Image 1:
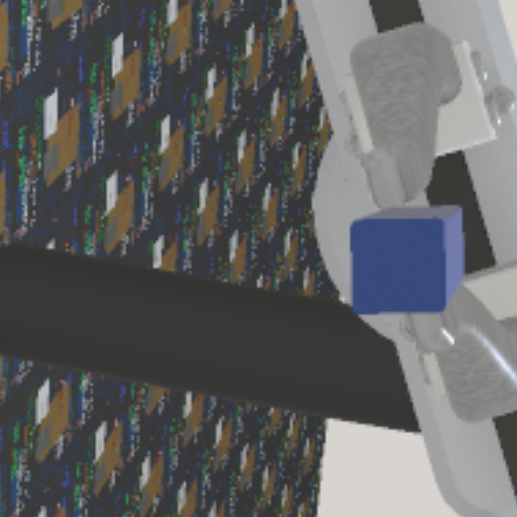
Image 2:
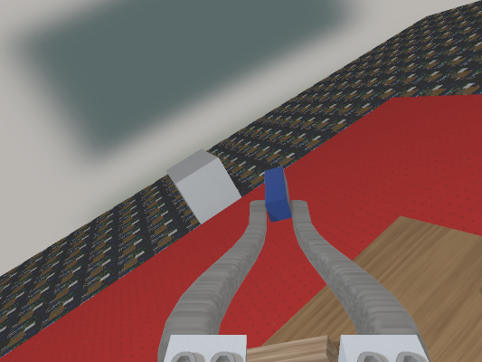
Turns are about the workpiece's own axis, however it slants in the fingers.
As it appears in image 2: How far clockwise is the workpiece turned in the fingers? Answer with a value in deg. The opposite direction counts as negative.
-16
